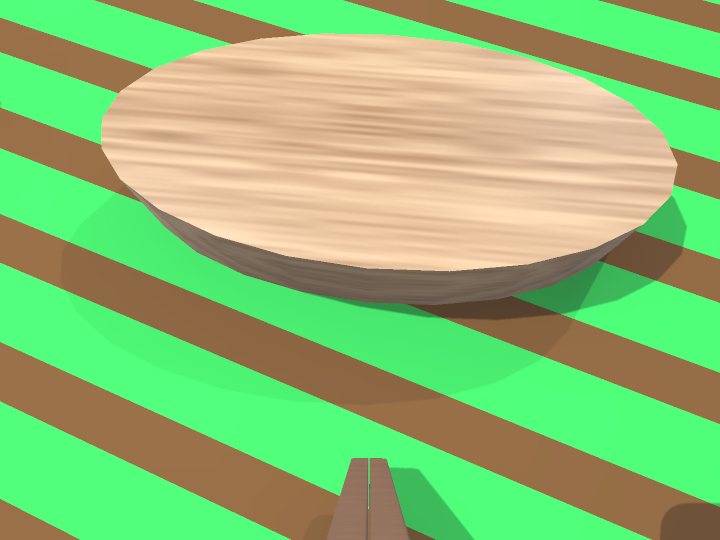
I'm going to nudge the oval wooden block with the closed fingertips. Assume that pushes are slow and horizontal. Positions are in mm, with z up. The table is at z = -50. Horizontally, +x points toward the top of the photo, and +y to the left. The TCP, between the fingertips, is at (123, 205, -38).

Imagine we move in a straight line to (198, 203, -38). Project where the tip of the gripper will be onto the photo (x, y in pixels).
(376, 204)

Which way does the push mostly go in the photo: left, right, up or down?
up

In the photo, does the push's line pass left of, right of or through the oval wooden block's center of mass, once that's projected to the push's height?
Through it

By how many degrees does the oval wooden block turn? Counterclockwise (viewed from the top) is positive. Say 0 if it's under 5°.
0
